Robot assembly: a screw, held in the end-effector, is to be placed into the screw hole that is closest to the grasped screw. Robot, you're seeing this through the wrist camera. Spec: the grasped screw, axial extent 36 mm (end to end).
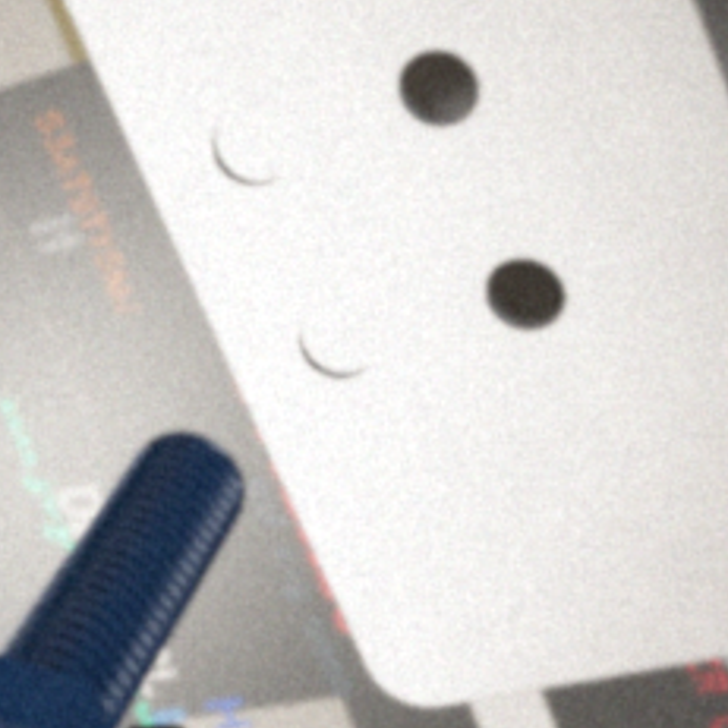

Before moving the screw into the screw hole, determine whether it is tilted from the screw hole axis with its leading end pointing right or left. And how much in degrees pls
0°
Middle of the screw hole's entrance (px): (438, 88)
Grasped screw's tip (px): (190, 481)
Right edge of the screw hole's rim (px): (480, 94)
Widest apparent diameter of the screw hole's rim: 85 px
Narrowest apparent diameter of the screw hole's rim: 78 px
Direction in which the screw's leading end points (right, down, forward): [0.38, -0.36, 0.85]
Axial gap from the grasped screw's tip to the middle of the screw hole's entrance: 80.5 mm
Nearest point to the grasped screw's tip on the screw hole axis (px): (188, 481)
